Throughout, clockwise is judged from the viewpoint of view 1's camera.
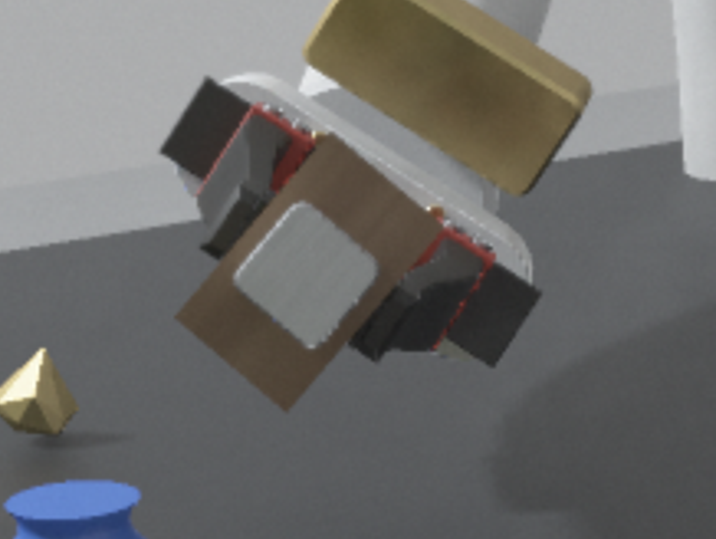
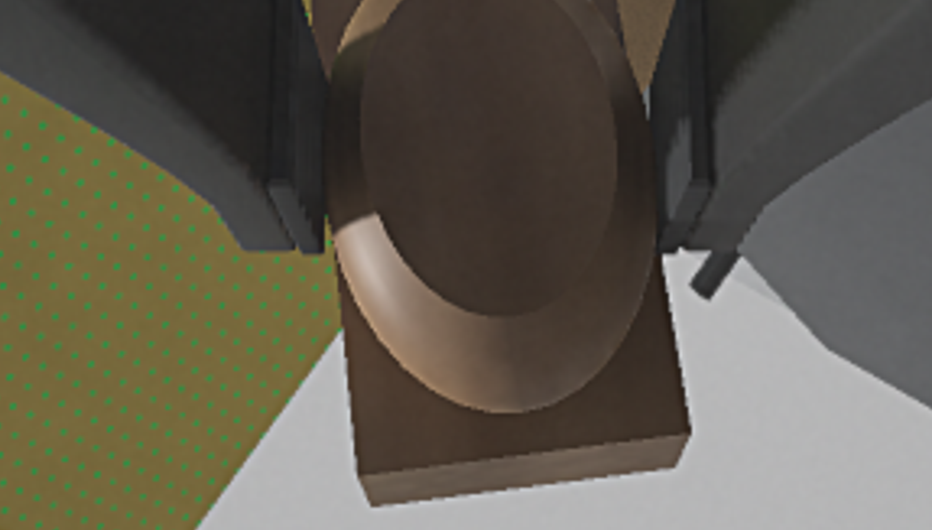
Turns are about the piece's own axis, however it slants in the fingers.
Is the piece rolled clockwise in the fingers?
Yes
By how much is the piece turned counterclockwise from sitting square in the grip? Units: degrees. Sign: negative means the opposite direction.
-7.3
